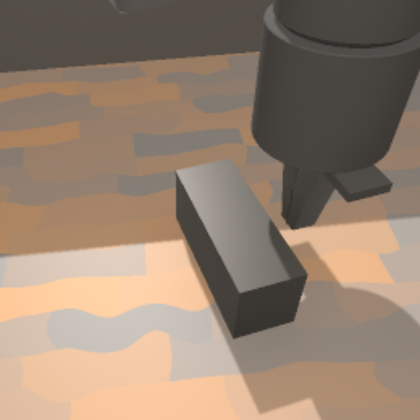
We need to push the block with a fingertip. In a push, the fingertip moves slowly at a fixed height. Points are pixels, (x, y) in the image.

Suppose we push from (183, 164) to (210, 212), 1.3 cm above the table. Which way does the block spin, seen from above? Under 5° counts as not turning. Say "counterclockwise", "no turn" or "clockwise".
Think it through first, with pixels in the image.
In the image, it goes mostly down.
The center of mass is at (231, 242). Projected to the push's height, it's at (230, 250).
The push's line passes through the center of mass.
Pushing down, through the center of mass, slides it with almost no turn.
Answer: no turn
